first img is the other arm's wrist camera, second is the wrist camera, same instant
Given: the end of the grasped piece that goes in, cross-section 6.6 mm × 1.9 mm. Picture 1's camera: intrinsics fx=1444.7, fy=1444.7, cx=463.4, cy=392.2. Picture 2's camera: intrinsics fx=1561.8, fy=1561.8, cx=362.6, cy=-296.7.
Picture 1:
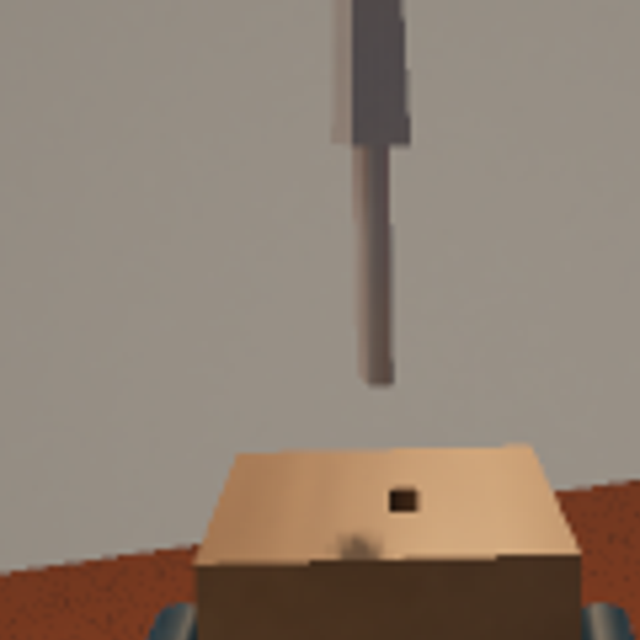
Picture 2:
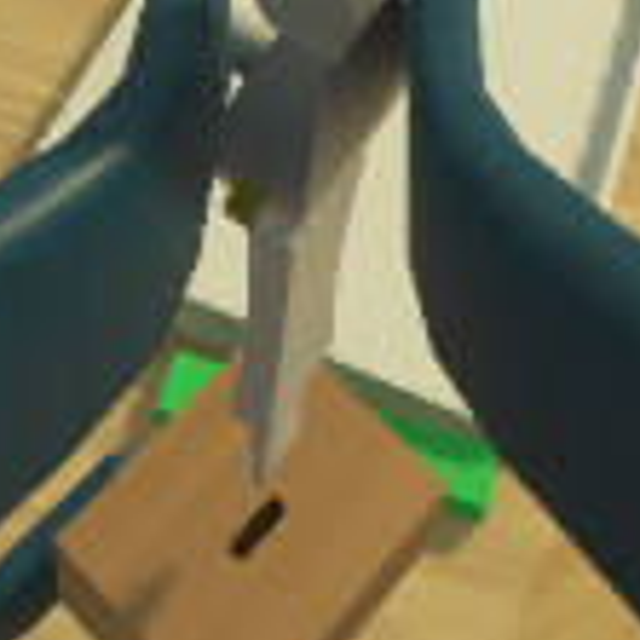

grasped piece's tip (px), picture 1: (375, 379)
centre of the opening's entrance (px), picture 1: (403, 499)
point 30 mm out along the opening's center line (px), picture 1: (395, 67)
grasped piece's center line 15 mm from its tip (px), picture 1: (370, 169)
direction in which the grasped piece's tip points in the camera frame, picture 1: [0.01, 0.98, 0.19]
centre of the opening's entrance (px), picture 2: (257, 528)
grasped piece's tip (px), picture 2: (271, 454)
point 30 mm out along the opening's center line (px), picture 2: (275, 393)
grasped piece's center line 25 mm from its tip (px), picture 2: (288, 333)
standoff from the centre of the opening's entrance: 8.1 mm
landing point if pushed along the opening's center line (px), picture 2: (266, 488)
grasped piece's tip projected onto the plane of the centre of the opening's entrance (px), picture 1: (377, 489)
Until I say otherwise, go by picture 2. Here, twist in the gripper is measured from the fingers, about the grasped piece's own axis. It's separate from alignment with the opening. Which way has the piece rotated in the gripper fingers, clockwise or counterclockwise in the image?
Clockwise
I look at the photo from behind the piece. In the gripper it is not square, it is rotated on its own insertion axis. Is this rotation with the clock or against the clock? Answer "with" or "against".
with
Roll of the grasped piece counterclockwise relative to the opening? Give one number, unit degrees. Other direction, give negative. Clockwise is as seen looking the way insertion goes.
9
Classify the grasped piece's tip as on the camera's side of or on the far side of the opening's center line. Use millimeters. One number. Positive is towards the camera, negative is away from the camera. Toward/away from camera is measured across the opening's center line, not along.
-3.6
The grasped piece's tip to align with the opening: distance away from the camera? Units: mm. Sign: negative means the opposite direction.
-3.6
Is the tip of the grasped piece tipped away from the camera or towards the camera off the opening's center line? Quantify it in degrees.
0°
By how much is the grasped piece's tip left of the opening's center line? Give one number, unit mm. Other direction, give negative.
-0.3
